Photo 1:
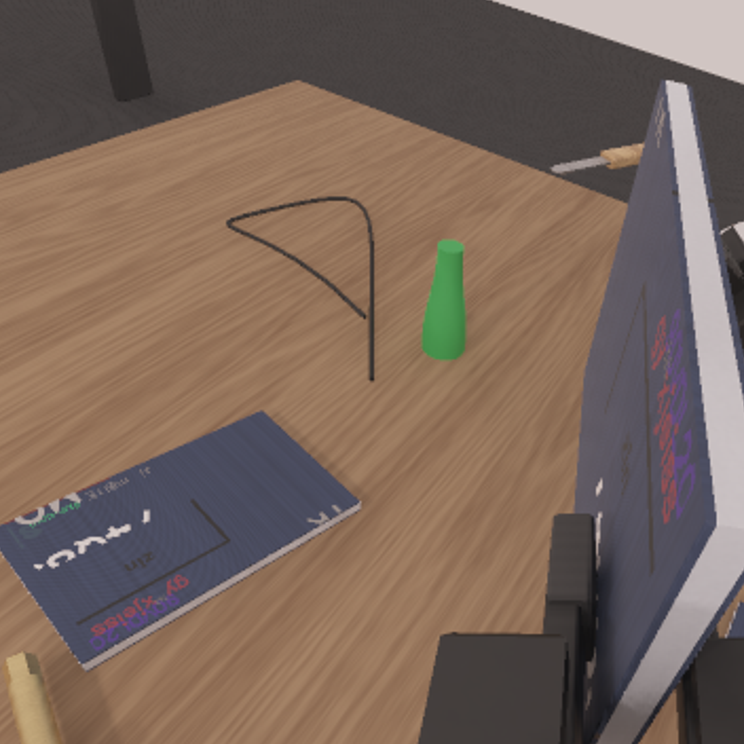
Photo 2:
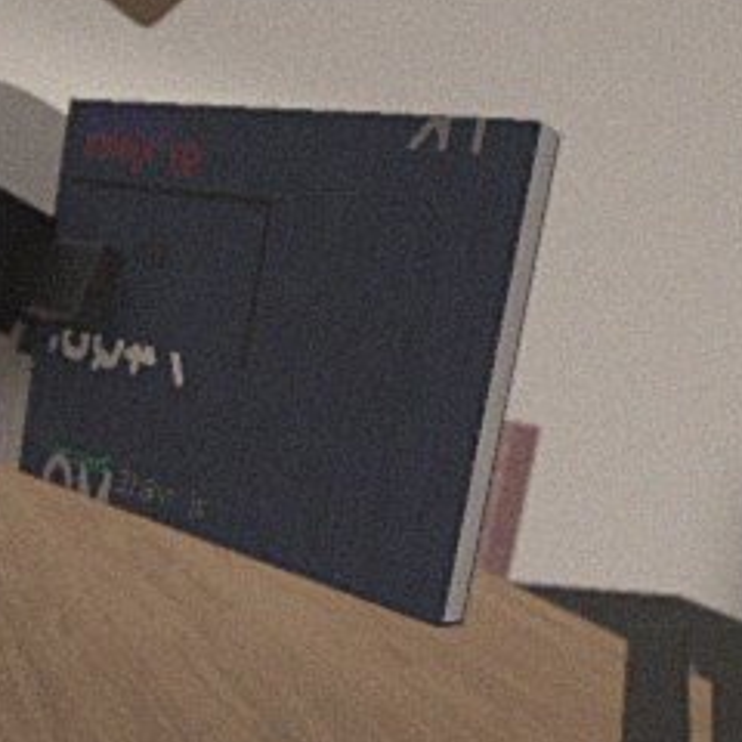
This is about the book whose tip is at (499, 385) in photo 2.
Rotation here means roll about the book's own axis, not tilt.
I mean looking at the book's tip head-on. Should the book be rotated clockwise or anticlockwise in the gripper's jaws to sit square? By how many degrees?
Clockwise, 15 deg

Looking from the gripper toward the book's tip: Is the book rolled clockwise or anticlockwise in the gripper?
Clockwise
